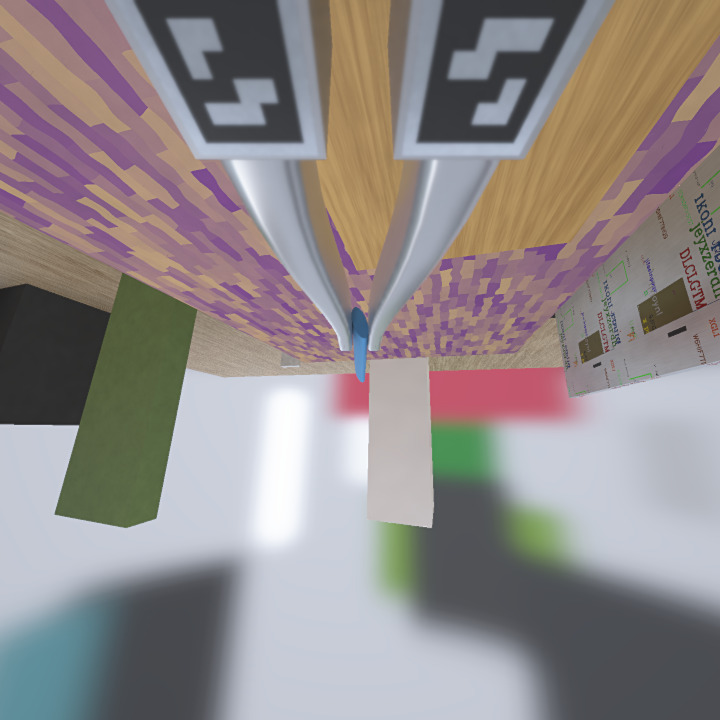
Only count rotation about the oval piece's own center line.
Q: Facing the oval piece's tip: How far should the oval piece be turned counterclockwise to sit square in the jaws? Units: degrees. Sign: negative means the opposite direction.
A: 17
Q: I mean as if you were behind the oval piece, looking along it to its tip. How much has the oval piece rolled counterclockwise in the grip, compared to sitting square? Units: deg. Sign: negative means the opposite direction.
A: 17
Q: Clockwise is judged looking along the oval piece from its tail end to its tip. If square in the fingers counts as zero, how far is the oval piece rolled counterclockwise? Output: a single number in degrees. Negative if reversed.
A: 17
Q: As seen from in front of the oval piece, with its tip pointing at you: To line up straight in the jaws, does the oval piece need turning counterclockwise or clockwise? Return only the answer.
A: Counterclockwise
